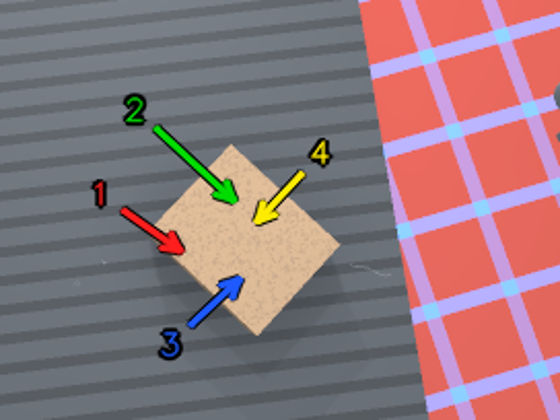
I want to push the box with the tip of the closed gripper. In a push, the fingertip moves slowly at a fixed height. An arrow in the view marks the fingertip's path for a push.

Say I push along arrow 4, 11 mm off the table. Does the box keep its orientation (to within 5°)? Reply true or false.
true
